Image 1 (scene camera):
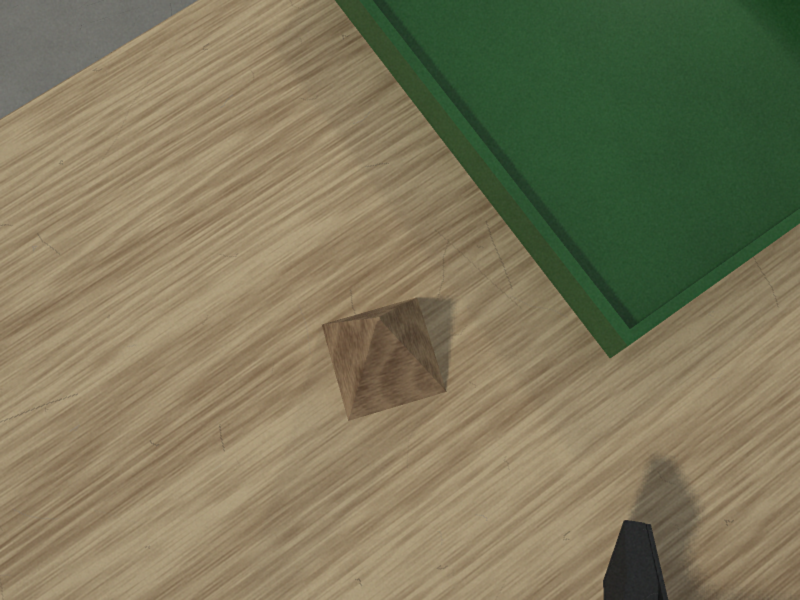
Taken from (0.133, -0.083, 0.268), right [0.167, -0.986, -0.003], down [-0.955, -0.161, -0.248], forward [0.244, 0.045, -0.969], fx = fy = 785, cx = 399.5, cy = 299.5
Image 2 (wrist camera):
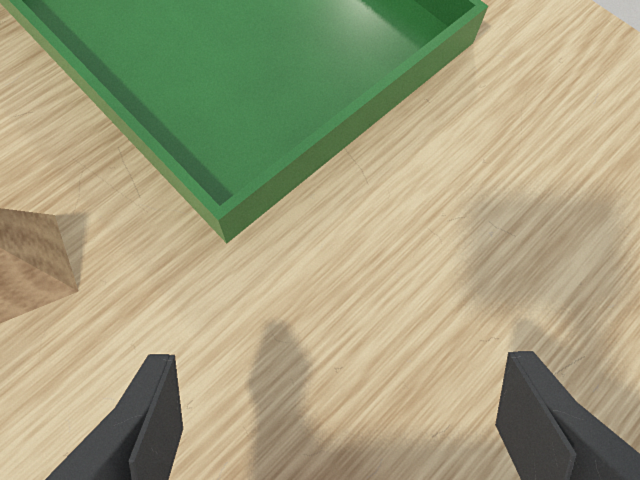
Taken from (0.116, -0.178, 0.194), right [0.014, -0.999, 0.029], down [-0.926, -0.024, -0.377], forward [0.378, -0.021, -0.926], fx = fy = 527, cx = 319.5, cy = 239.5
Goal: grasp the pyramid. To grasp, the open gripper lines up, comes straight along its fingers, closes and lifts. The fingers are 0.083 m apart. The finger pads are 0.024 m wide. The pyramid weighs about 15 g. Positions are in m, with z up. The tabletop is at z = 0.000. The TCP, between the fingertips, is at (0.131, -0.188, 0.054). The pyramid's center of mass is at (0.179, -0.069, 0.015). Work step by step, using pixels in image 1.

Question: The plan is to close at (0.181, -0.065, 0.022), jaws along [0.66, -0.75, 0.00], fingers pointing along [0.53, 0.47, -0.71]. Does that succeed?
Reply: Open fingertips: (256, 408) and (478, 274)
Their height above the table: 0.022 m
Way in: clear.
The fingers overlap it by 0.024 m from their tips.
Width at the pads: 0.027 m
Once gripped, the pads press on it about 20° from head-on.
Weight: about 15 g
Center of mass: (382, 349)
The pads can hold that.
Answer: Yes.
